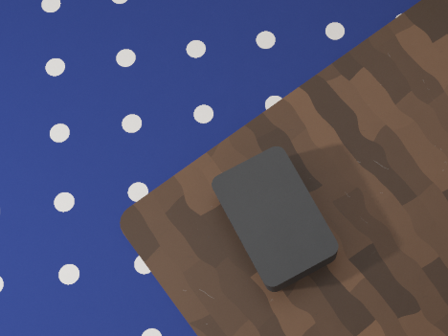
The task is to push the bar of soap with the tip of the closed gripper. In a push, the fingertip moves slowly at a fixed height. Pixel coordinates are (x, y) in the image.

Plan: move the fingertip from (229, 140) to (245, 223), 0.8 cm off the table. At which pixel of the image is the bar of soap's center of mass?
(275, 219)

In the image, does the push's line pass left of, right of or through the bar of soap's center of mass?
Left of it

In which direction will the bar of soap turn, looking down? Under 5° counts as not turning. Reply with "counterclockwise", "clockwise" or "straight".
counterclockwise
